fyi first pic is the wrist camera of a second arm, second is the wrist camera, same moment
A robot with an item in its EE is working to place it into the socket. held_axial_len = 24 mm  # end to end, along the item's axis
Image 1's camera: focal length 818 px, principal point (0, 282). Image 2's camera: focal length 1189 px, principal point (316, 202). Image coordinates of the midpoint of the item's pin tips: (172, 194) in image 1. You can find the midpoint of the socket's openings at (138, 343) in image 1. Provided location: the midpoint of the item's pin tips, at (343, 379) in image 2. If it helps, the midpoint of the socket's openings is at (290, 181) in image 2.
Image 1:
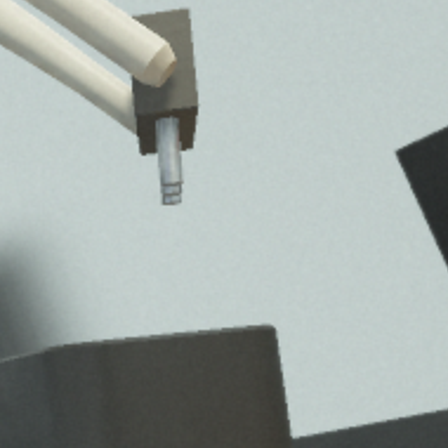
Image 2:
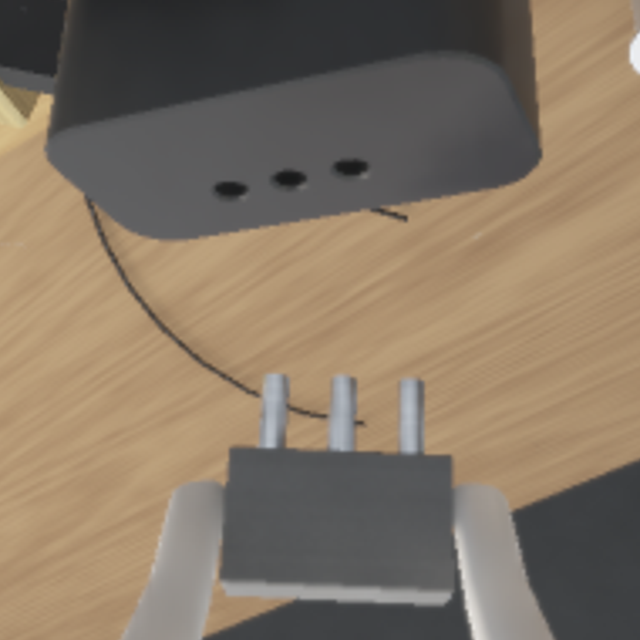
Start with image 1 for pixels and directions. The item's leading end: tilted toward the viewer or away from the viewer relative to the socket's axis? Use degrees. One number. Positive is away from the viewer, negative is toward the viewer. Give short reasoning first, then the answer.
Leading end at (172, 194)
10 mm back along its center line: (166, 131)
If it were straight, that would be at (163, 132)
The difference has a component of 0.3 px toward the viewer
At about 1.75 px/mm, that's 0.3 / 1.75 = 0.2 mm
Its rear end leans asin(0.2 / 10) = 1° that way, so its leading end points away from the viewer
Answer: +1

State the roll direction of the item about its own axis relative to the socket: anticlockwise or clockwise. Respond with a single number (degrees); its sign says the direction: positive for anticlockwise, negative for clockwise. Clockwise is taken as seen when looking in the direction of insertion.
-21

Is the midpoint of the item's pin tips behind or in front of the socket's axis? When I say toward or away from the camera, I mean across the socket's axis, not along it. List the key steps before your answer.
Image 1: leading end at (172, 194), socket at (138, 343)
Image 2: leading end at (343, 379), socket at (290, 181)
Let g be the gap along the axis, d the offset away from image 1's camera, and s the offset to the right in image 1
s ≈ 7.8 mm
In image 1 it looks 22.4 mm out along the axis: 1.0 g - 0.03 d = 22.4
In image 2 it looks 7.4 mm across the axis (right is positive): 1.0 d + 0.06 s = 7.4
Solving: g = 22.6 mm, d = 6.9 mm
Answer: behind

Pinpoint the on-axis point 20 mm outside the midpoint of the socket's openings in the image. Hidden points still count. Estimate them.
(121, 209)

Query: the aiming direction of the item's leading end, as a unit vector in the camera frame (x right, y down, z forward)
[0.07, 0.99, -0.09]

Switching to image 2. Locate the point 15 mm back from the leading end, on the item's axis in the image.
(339, 507)

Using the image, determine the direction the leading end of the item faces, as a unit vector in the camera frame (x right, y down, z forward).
[0.04, -0.89, 0.45]

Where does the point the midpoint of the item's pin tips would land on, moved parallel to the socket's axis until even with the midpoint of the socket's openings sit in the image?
(346, 212)

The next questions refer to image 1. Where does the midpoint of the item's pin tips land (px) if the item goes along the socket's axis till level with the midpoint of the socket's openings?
(191, 338)
